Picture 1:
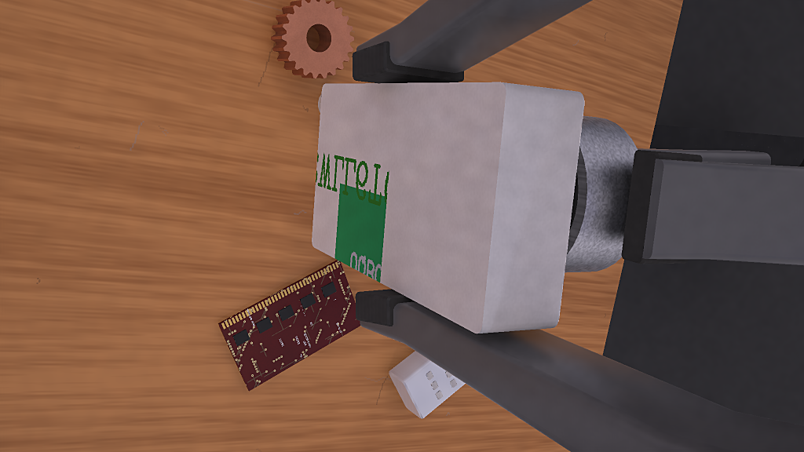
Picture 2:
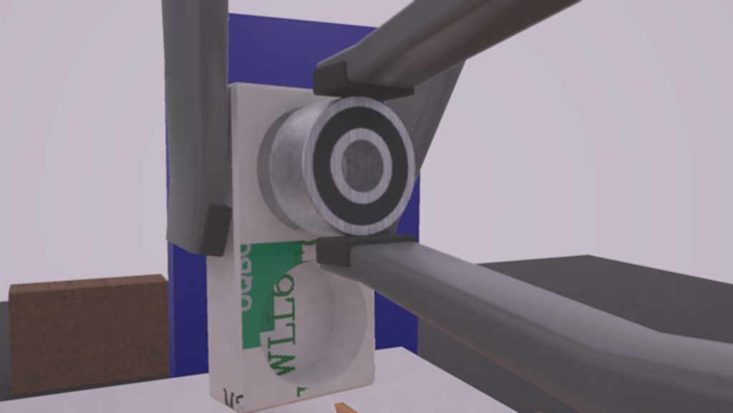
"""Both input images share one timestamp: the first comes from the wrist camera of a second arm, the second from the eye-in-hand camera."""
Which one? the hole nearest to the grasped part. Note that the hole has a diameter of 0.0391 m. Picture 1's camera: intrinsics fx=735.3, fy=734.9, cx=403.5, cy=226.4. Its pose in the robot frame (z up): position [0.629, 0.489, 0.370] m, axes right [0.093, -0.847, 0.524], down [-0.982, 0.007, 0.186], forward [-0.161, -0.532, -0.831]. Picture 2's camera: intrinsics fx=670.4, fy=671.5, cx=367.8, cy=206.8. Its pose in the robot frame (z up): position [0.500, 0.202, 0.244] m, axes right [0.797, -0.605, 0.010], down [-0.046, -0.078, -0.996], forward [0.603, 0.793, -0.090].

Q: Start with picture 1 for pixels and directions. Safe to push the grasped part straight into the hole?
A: Yes. It's lined up and straight, so slide it straight in.

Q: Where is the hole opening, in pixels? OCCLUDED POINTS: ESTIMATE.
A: (506, 191)

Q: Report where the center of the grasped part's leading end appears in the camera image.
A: (531, 192)

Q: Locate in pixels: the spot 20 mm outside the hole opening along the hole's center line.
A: (572, 194)

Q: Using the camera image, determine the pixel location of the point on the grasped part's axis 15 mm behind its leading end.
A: (579, 194)

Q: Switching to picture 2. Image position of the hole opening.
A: (313, 170)

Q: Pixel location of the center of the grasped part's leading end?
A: (327, 168)

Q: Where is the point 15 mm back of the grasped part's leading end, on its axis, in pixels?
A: (356, 166)

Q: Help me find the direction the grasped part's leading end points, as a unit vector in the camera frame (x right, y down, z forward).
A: [-0.60, -0.01, 0.80]

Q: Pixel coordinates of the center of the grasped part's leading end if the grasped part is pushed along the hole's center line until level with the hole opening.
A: (313, 169)

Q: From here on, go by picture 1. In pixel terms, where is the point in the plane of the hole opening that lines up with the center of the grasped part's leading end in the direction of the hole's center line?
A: (506, 191)
